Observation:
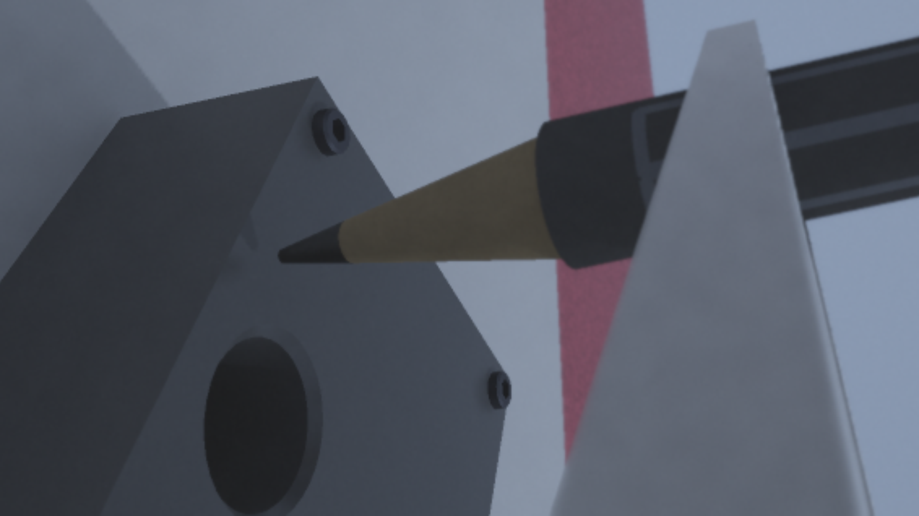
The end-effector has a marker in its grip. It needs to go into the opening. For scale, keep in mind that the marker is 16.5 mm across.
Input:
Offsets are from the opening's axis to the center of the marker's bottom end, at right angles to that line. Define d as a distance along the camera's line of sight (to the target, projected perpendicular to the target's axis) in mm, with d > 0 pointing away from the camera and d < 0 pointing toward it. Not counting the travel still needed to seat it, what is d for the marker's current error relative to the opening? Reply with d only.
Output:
0.9

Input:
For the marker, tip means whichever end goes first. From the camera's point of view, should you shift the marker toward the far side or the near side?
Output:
The near side

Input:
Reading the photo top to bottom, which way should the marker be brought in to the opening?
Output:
Toward the bottom

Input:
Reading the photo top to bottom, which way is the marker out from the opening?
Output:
Toward the top
